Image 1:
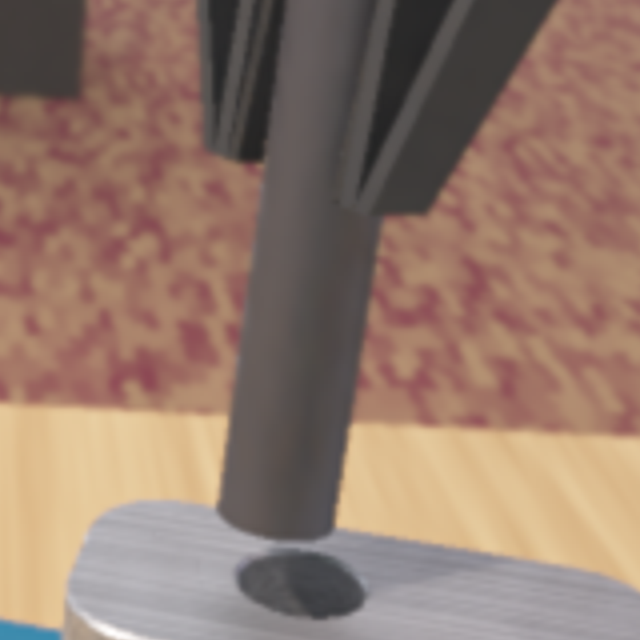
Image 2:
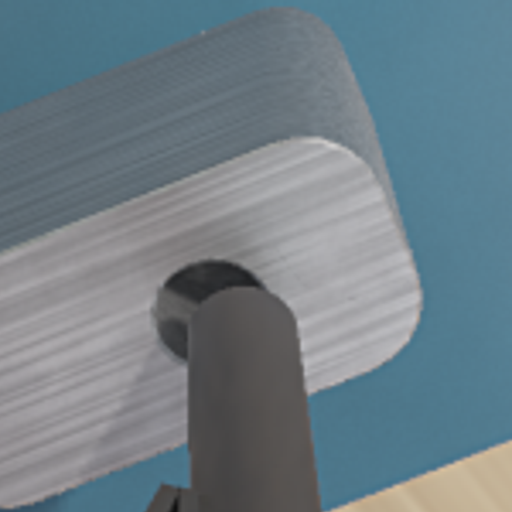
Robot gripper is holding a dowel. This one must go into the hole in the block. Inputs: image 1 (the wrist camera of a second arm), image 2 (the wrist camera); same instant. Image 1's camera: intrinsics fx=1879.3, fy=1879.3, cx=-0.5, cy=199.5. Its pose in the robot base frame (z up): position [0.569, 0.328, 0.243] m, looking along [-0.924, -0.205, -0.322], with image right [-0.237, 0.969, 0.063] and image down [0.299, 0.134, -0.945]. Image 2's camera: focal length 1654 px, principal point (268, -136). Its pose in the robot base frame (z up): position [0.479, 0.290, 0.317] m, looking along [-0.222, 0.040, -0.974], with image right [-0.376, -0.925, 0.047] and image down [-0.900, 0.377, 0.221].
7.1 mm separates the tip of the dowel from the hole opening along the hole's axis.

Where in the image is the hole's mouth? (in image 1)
(301, 582)

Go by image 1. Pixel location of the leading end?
(275, 516)

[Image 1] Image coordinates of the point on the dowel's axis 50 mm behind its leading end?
(346, 40)

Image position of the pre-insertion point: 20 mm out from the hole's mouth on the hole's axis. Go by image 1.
(324, 407)

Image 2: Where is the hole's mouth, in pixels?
(212, 316)

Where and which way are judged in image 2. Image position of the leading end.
(242, 335)

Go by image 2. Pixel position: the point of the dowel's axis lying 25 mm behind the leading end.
(253, 482)

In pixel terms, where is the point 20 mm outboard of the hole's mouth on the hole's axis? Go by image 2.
(215, 411)

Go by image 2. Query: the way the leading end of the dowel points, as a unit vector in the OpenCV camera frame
[-0.06, -0.29, 0.96]

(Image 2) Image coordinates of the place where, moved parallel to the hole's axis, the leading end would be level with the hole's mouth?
(240, 304)

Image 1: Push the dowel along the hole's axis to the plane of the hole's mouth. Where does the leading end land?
(268, 576)

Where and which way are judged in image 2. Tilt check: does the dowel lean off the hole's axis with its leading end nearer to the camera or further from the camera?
nearer

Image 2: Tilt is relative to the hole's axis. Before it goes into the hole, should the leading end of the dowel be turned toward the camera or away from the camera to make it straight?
away

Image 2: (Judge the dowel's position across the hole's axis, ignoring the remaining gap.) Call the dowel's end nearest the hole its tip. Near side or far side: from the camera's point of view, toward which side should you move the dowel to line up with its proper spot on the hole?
Far side

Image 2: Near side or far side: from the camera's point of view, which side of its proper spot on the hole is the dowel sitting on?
Near side

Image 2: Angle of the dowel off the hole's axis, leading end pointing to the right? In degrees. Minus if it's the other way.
-0.3
